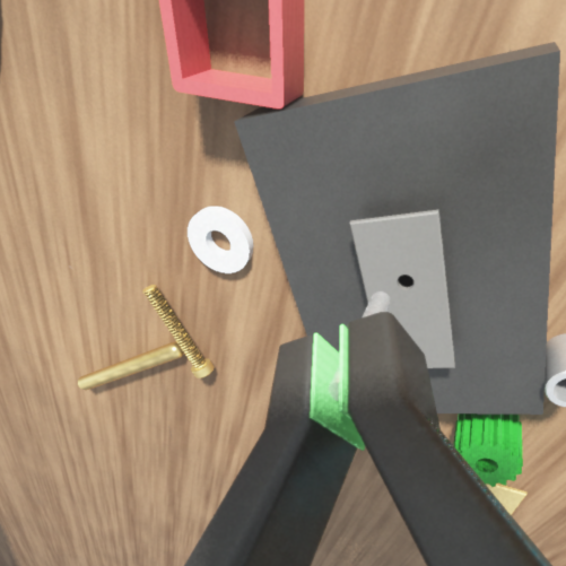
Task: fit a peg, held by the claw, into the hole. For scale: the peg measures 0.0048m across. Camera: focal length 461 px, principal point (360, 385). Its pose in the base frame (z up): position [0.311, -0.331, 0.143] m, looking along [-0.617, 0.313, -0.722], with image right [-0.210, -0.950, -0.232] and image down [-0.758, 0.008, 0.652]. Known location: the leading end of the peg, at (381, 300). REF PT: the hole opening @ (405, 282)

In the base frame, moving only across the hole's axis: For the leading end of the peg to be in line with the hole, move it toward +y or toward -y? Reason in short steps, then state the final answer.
Move to the right ≈ 4.5 mm, along [-0.45, -0.89, 0.00]
Move away from the viewer ≈ 6.6 mm, along [-0.89, 0.45, 0.00]
y: 4.5 × -0.89 + 6.6 × 0.45 = -1.0 mm
=> -y

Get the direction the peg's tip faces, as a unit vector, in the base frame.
[-0.03, -0.02, -1.00]

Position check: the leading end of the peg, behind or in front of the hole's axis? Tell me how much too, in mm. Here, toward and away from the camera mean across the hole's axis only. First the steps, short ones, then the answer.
Tip at (381, 300), hole at (405, 282)
Gap along the axis ≈ 23.1 mm
Pushed straight in, it lands at (397, 257)
Its miss has a component of 21.1 px toward the viewer
Scale that way ≈ 3.21 px/mm
Offset = 21.1 / 3.21 = 6.6 mm
=> 6.6 mm in front

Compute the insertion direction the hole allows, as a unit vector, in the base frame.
[0.00, 0.00, -1.00]

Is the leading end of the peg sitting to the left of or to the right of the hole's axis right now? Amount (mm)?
4.5 mm left

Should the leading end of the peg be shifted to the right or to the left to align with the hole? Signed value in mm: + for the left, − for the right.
-4.5

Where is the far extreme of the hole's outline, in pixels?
(402, 289)

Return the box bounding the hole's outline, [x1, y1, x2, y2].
[396, 274, 414, 290]

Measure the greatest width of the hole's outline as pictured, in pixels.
17

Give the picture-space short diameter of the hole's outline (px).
15

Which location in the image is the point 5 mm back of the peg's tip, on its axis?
(376, 311)

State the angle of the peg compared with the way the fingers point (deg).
26

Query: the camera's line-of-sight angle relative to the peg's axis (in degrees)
32

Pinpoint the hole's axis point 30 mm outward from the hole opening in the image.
(385, 343)

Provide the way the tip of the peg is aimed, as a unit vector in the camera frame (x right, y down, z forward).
[0.25, -0.63, 0.73]

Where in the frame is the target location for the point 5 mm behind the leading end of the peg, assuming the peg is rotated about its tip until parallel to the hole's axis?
(376, 311)

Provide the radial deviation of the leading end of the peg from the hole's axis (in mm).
8.0
